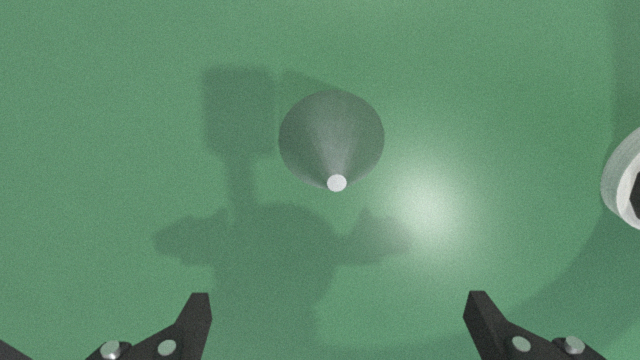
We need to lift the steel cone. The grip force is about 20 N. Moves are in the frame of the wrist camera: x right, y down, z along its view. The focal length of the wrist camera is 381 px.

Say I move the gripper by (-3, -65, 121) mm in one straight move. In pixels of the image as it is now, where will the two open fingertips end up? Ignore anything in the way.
(258, 144) and (390, 145)

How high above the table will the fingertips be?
14 mm

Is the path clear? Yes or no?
Yes
